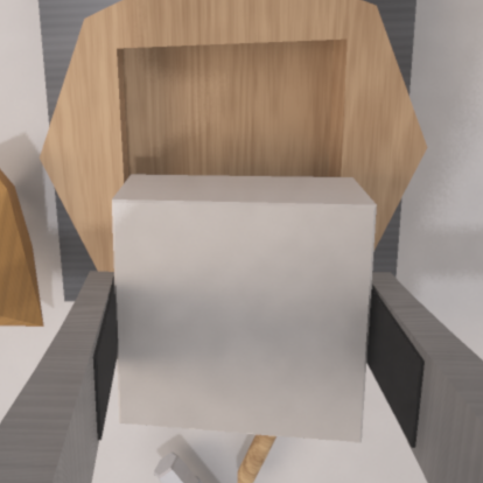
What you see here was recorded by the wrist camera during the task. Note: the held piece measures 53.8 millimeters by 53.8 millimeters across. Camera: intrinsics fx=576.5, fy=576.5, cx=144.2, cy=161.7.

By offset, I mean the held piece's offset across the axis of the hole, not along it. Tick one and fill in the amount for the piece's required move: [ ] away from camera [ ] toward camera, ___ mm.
Toward camera, 31 mm
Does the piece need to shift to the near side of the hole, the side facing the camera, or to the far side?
near
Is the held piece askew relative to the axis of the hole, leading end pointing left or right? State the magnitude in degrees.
4° right
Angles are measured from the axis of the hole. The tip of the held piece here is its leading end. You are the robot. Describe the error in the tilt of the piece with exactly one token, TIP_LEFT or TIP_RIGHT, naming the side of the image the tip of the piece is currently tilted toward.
TIP_RIGHT
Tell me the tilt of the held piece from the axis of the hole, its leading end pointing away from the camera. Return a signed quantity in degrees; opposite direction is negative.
4
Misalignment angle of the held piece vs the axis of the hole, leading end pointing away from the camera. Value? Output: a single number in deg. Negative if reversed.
4
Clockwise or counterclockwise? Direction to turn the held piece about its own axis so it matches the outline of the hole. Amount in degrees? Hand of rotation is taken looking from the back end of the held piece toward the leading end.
1° counterclockwise
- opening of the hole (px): x=230, y=154
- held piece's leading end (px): x=237, y=277
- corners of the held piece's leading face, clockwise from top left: x=131, y=174, x=352, y=177, x=341, y=379, x=136, y=366
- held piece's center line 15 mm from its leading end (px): x=237, y=303
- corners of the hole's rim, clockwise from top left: x=116, y=48, x=347, y=39, x=337, y=254, x=127, y=257
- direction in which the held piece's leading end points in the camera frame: [0.15, -0.20, 0.97]
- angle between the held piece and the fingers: 6°
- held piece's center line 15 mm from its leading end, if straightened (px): x=243, y=307
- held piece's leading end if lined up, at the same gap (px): x=232, y=160
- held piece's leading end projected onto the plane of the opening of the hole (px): x=235, y=267
